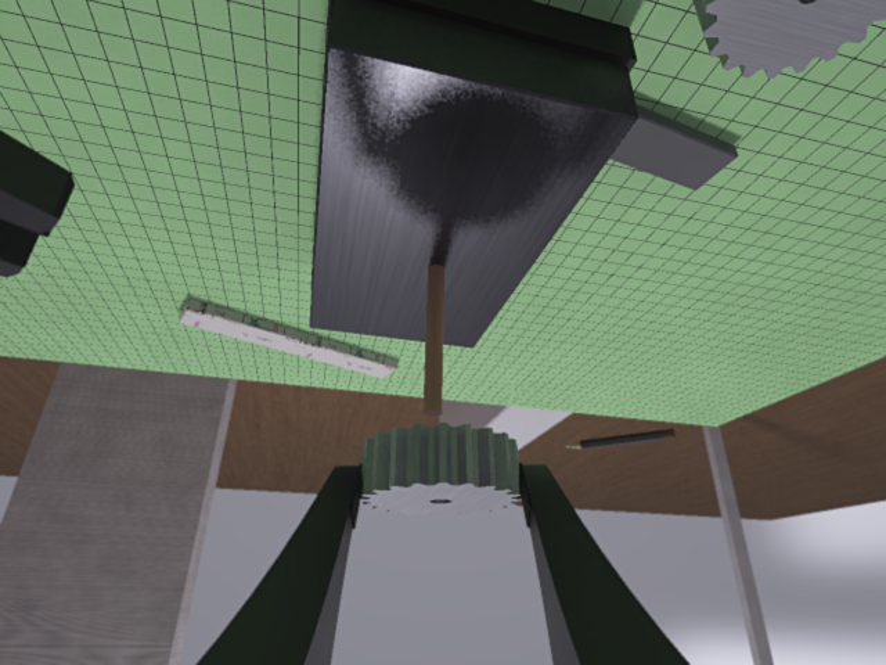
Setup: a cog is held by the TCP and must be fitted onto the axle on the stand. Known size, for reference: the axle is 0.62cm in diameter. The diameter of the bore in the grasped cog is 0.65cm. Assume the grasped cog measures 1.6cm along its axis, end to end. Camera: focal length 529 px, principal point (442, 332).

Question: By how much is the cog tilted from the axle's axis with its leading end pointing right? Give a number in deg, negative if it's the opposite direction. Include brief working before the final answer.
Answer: Leading end at (440, 448)
10 mm back along its center line: (440, 481)
If it were straight, that would be at (439, 481)
The difference has a component of 0.8 px right
At about 3.35 px/mm, that's 0.8 / 3.35 = 0.2 mm
Its tail end leans asin(0.2 / 10) = 1° that way, so its leading end points left
So: -1
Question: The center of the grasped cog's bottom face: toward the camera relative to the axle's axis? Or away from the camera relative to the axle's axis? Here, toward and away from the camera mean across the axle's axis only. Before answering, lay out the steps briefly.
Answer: Leading end at (440, 448), axle at (432, 413)
Gap along the axis ≈ 12.1 mm
Pushed straight on, it lands at (441, 410)
Its miss has a component of 3.0 px toward the camera
Scale that way ≈ 1.01 px/mm
Offset = 3.0 / 1.01 = 3.0 mm
So: toward
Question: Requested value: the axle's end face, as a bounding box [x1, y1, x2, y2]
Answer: [423, 410, 442, 416]
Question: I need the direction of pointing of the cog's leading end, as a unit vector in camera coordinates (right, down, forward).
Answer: [-0.01, -0.88, 0.48]
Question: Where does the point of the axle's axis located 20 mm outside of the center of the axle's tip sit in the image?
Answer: (431, 476)
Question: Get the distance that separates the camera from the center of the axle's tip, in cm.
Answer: 17.3 cm
